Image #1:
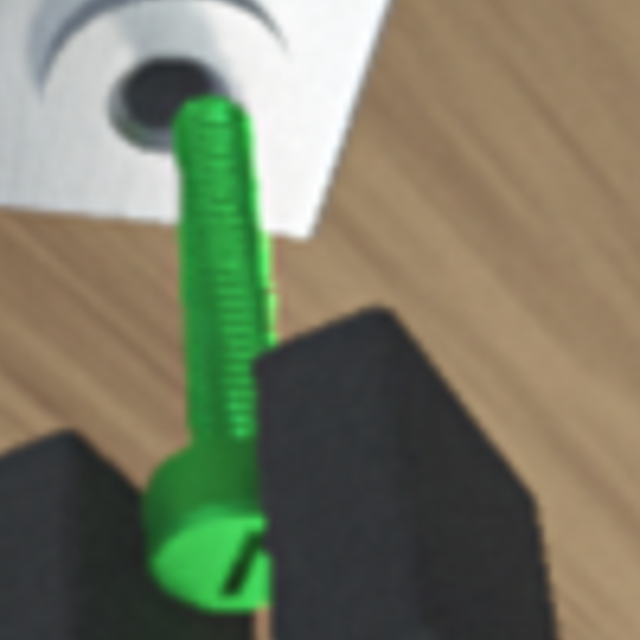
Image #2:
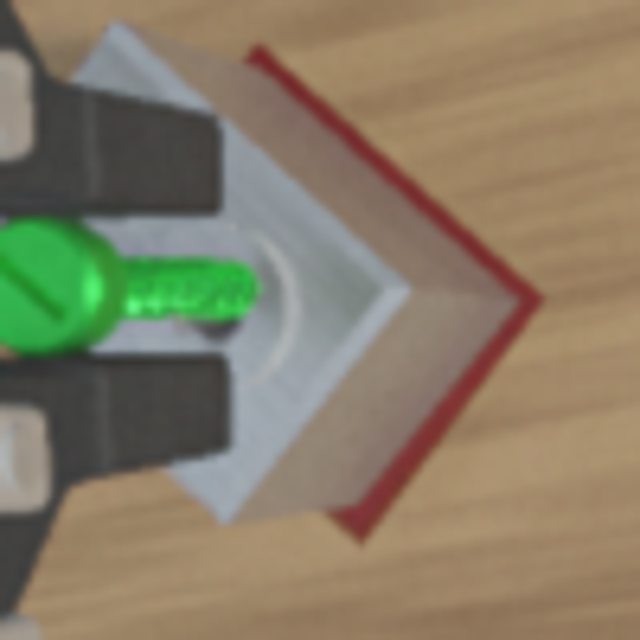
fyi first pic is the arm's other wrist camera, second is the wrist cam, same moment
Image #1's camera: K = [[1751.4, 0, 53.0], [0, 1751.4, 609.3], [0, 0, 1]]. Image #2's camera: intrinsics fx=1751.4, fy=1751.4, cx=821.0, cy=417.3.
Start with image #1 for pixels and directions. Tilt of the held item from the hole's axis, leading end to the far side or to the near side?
Near side
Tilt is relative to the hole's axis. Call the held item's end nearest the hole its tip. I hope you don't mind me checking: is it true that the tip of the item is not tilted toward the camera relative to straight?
No
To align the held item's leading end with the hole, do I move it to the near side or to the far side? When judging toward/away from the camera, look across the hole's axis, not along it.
Near side
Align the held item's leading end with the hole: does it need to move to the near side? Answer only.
Yes
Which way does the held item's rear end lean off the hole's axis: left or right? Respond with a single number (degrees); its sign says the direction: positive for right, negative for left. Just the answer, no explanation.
-1
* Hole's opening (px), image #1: (168, 105)
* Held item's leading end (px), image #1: (214, 125)
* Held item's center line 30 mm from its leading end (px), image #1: (237, 478)
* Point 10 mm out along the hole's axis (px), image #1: (175, 203)
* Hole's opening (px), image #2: (207, 307)
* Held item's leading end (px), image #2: (232, 287)
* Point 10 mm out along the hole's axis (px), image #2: (152, 302)
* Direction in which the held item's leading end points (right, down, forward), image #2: [0.12, -0.07, 0.99]
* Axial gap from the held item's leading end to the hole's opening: 0 mm
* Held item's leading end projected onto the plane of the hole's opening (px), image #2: (233, 287)
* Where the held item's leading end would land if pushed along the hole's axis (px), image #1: (214, 122)
